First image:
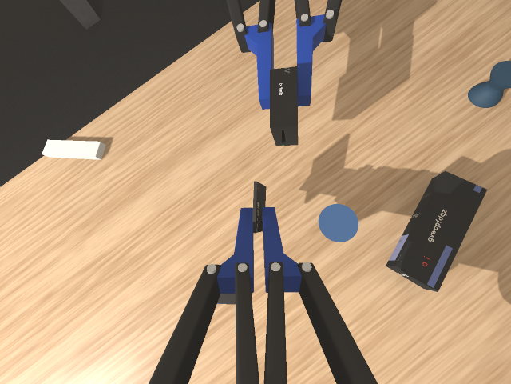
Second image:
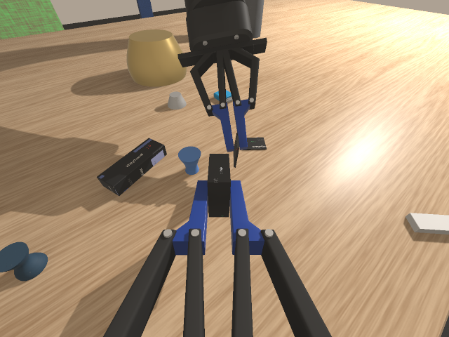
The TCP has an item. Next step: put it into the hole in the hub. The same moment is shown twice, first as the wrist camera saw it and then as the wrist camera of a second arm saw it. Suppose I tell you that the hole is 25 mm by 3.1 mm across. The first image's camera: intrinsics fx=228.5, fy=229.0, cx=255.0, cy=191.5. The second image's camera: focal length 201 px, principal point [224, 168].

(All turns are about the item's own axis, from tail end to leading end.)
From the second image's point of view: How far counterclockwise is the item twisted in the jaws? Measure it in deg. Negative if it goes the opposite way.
-15.5

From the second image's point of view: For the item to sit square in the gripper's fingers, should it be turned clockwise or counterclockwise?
counterclockwise

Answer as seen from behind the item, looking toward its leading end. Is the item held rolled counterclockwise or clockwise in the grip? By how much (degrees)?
15.5° counterclockwise

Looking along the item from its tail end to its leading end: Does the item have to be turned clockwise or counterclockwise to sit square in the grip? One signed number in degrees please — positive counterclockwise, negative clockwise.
-15.5
